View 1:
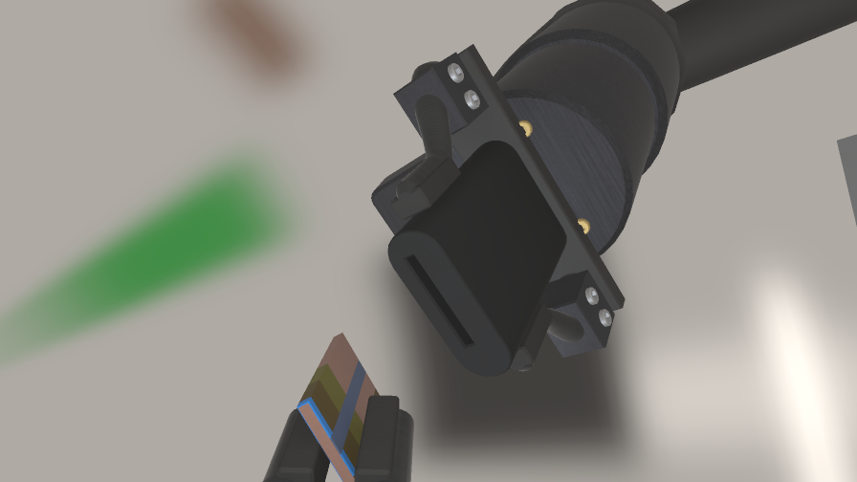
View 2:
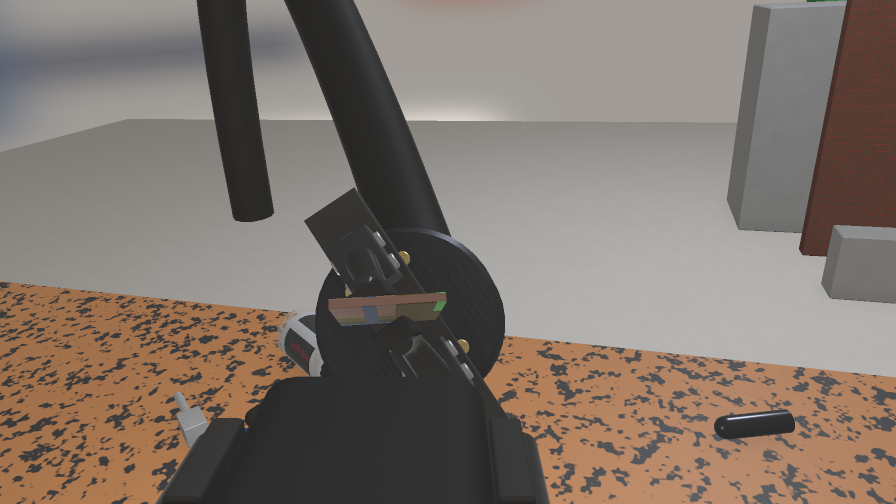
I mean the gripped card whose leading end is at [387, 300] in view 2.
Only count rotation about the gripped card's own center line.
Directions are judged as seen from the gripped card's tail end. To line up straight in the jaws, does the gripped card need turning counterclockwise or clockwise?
Clockwise
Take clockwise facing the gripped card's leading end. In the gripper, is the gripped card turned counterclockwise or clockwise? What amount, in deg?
30° clockwise
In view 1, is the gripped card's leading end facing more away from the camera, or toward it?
Away
